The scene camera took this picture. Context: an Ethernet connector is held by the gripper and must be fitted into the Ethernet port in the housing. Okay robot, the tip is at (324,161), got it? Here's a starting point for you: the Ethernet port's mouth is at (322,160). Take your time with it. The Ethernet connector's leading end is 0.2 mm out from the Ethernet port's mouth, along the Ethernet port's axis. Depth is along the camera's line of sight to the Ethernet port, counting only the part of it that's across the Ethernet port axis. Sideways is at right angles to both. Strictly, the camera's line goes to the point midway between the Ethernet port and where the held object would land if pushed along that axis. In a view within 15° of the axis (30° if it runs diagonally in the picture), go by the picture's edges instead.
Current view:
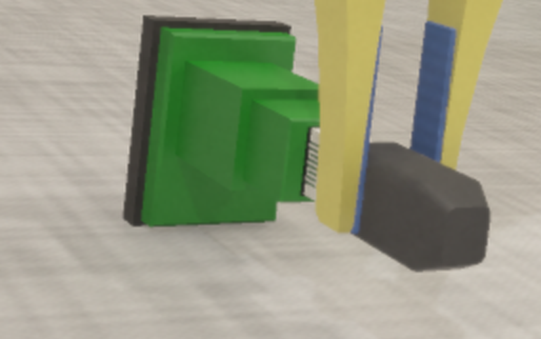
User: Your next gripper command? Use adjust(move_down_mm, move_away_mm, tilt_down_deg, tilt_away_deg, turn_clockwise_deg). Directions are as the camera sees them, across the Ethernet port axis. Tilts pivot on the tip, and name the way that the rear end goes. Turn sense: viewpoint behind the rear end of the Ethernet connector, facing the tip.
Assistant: adjust(0.1, -0.2, 0, 0, 0)
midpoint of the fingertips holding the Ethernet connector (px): (380,225)
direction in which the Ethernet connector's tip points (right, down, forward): [-0.56, -0.16, 0.82]
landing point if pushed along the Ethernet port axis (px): (323,160)
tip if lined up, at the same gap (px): (323,161)
